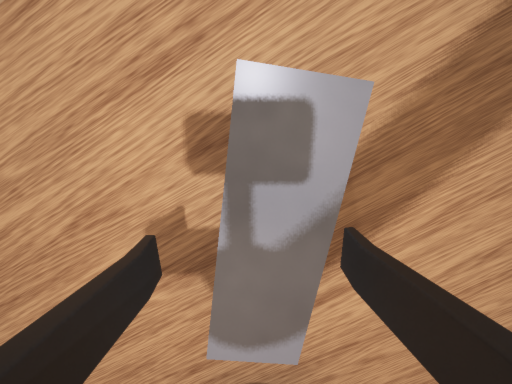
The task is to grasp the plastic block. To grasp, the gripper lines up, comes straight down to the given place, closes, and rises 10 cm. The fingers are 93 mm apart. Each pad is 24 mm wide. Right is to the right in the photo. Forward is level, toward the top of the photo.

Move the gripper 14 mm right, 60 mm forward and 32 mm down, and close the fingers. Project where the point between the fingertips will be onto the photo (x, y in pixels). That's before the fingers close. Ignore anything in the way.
(274, 125)

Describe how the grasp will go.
It swings in the fingers, since they grip too far from its center of mass.
